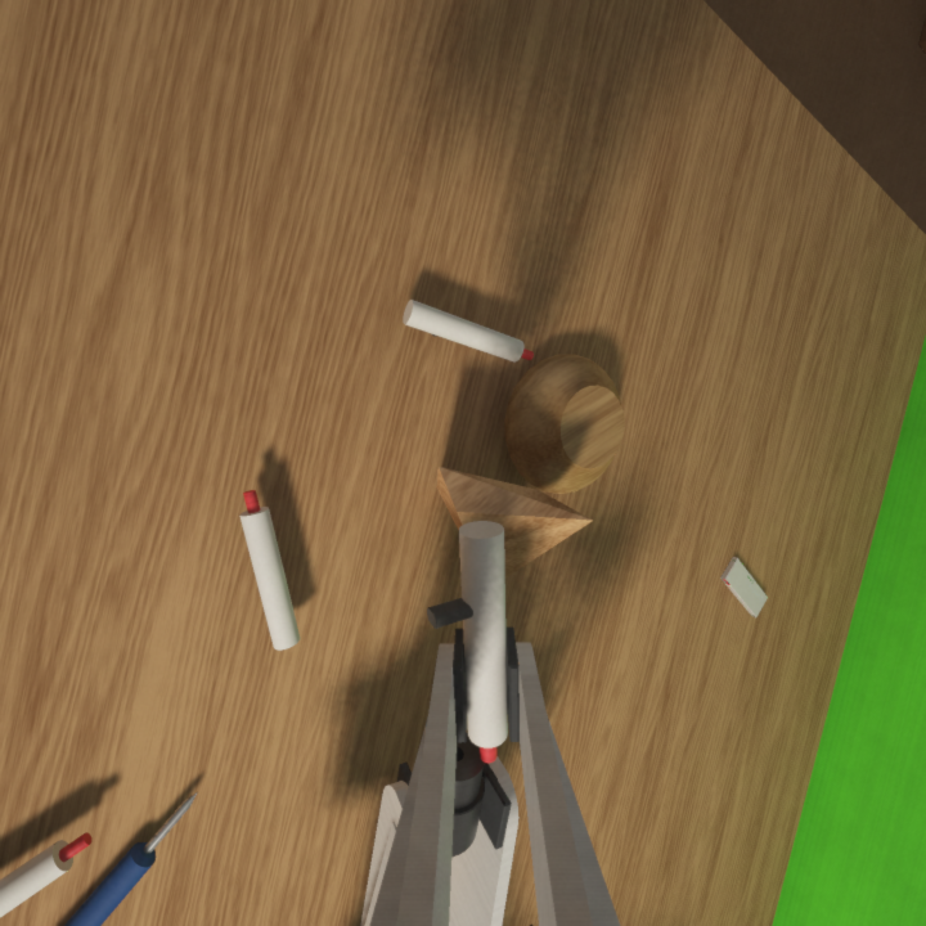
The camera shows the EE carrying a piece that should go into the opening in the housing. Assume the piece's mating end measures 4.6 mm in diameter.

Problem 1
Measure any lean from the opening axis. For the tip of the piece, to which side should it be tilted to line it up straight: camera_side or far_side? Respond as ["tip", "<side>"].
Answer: ["tip", "camera_side"]
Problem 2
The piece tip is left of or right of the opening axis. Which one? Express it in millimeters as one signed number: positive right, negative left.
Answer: 8.9
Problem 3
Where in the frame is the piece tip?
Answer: (488, 755)
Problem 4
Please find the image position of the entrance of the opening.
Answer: (455, 753)
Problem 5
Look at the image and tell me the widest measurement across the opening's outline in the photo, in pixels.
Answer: 18
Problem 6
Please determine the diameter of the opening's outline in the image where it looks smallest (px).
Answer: 15
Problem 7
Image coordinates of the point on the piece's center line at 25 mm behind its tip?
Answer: (486, 677)
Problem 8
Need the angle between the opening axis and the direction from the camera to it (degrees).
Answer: 44.0
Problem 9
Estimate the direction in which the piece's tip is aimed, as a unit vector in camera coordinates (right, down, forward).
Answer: [0.04, 0.97, 0.25]
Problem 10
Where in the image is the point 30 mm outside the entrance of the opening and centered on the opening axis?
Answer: (471, 658)
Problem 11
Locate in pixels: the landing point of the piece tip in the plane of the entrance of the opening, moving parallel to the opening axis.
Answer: (488, 757)
